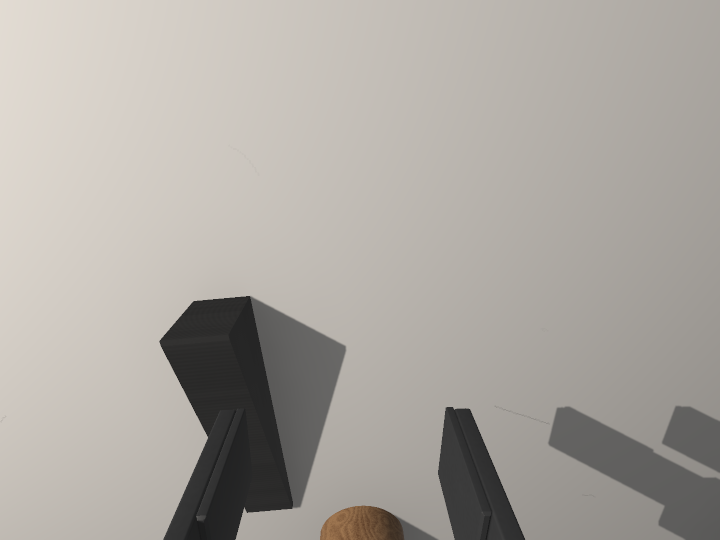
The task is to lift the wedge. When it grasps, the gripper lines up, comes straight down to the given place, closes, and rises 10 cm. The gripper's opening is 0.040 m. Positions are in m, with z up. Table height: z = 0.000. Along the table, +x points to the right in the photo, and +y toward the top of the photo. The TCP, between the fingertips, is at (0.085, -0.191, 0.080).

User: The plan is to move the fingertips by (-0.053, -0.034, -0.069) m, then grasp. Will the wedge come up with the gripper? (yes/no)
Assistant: yes

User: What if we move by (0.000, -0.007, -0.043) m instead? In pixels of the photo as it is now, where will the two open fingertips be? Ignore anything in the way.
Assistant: (283, 353) and (409, 353)

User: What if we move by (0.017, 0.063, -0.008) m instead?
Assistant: (325, 119) and (555, 123)

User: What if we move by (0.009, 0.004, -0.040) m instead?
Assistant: (311, 329) and (442, 329)
